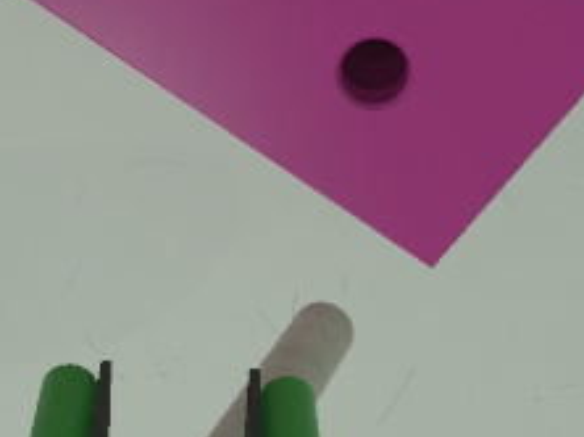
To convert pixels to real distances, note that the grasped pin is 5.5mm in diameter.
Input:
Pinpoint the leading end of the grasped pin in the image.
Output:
[323, 331]

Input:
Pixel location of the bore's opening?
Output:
[374, 73]

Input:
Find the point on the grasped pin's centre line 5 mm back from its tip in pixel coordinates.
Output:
[309, 352]

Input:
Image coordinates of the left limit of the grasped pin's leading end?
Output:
[292, 330]

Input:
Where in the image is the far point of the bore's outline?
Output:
[375, 106]

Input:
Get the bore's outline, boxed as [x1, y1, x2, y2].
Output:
[340, 40, 409, 106]

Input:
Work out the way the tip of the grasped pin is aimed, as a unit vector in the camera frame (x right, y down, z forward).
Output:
[0.26, -0.40, 0.88]

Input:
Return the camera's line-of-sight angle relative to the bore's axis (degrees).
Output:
21

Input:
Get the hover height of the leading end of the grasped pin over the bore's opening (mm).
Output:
45.1

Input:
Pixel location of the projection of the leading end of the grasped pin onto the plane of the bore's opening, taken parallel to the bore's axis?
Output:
[325, 125]

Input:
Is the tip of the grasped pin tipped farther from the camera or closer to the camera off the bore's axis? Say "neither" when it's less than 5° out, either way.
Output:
farther

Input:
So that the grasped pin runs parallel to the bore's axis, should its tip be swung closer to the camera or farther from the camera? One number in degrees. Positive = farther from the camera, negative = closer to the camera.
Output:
-10

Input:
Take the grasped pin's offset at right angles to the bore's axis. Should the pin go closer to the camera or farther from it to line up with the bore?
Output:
Closer

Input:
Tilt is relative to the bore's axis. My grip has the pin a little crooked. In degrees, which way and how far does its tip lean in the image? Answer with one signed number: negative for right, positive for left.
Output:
-13°

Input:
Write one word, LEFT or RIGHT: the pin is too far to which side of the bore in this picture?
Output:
LEFT
